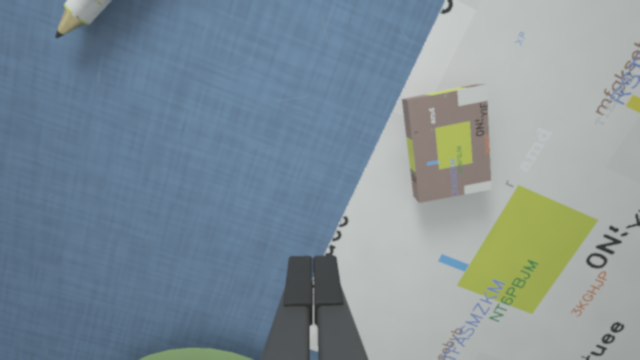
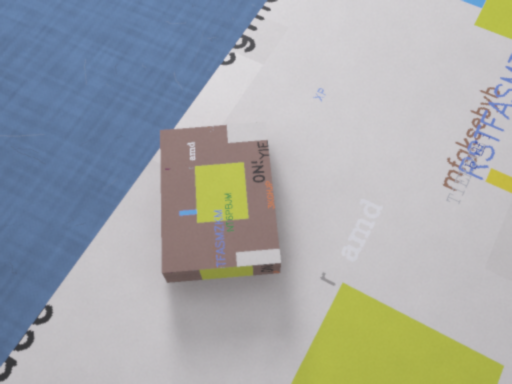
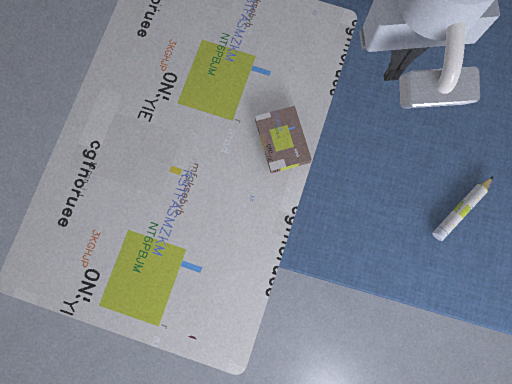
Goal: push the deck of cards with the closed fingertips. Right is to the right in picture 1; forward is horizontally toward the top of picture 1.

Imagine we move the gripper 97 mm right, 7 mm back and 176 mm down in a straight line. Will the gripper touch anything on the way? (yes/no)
yes
